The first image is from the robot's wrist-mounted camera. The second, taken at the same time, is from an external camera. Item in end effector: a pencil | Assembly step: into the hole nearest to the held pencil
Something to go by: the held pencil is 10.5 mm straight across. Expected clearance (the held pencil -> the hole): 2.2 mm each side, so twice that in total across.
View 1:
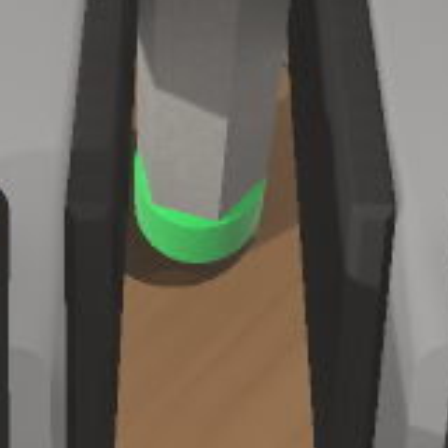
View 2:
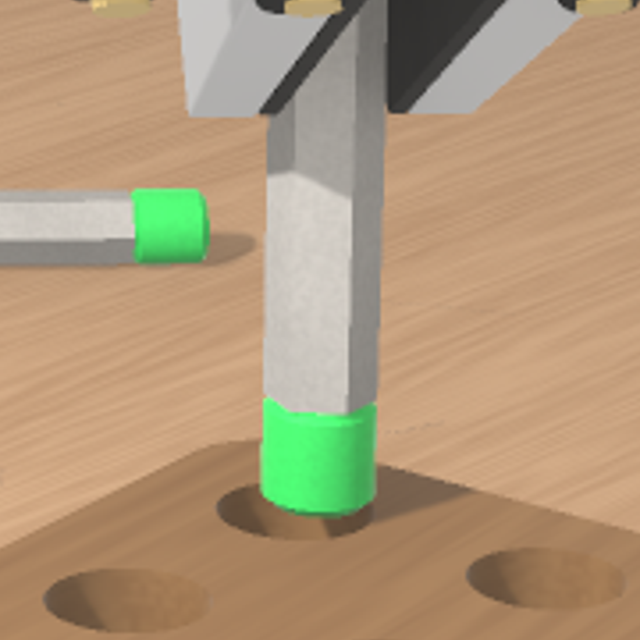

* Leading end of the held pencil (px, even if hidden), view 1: [198, 206]
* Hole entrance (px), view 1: [175, 201]
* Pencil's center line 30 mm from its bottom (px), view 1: [208, 57]
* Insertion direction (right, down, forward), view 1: [-0.12, 0.52, 0.85]
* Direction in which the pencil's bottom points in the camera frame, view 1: [-0.12, 0.52, 0.85]
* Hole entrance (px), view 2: [295, 510]
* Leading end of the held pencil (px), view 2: [317, 500]
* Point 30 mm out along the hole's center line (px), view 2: [302, 203]
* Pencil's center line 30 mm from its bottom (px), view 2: [325, 193]
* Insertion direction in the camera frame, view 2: [-0.10, 0.89, 0.45]
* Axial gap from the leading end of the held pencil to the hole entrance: 1.2 mm
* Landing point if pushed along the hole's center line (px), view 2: [317, 512]
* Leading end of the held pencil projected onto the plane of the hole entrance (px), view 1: [198, 211]
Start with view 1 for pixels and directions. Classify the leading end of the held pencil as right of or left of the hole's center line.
Right
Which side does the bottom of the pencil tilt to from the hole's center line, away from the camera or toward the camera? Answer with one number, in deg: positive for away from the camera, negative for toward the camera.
0.0
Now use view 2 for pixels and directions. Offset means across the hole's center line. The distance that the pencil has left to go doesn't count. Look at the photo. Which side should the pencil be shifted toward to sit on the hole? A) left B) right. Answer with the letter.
A
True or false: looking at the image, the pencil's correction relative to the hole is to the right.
False
